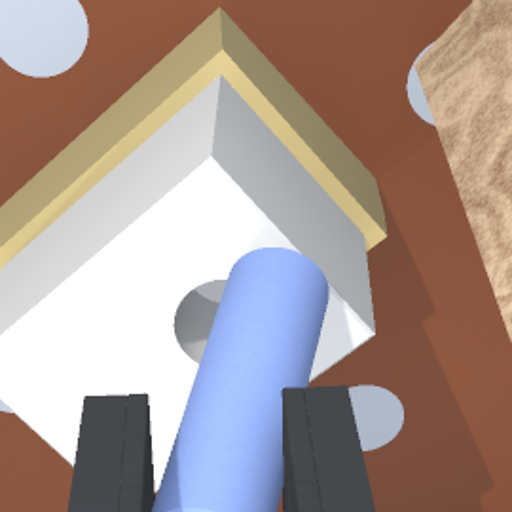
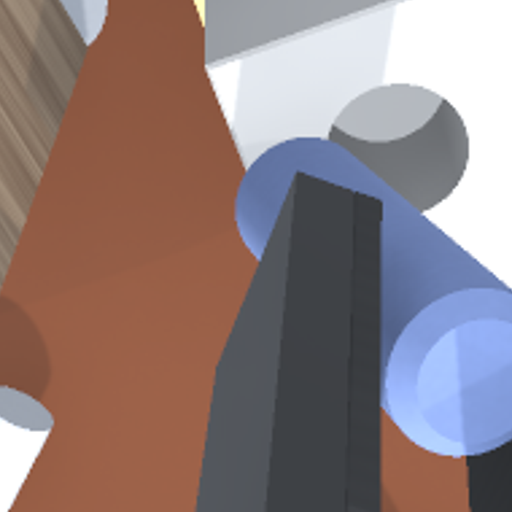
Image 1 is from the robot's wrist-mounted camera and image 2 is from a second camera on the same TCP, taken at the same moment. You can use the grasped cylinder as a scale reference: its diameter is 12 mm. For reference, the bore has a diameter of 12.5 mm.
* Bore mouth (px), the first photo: (224, 325)
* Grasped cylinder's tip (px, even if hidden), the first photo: (280, 280)
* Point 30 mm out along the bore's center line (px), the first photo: (214, 463)
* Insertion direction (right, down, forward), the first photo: [0.10, -0.57, 0.82]
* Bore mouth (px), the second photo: (397, 151)
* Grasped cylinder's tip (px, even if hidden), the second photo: (298, 199)
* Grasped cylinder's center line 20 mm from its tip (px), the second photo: (368, 270)
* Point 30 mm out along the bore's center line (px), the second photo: (433, 309)
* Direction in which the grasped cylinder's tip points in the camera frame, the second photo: [-0.27, -0.34, 0.90]
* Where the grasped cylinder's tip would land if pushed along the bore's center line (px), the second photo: (297, 193)
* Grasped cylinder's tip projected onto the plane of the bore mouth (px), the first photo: (280, 275)
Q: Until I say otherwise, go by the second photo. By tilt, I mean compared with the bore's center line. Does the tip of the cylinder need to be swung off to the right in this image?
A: Yes.
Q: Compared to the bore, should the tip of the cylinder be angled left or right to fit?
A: Right.
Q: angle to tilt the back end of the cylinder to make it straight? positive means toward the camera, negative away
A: -5°
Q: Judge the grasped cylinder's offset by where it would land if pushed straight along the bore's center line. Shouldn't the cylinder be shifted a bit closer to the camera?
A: Yes
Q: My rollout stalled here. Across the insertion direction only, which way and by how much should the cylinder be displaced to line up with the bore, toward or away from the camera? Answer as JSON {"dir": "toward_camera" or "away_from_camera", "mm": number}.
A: {"dir": "toward_camera", "mm": 2}
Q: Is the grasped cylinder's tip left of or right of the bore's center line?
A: Left
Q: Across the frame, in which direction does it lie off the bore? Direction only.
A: left
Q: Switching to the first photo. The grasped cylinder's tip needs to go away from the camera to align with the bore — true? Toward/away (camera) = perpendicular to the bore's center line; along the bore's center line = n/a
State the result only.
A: Yes
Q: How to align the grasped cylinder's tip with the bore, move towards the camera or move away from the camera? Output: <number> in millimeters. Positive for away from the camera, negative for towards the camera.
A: 7
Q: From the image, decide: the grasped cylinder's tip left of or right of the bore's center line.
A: Right
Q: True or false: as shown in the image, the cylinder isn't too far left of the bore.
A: True
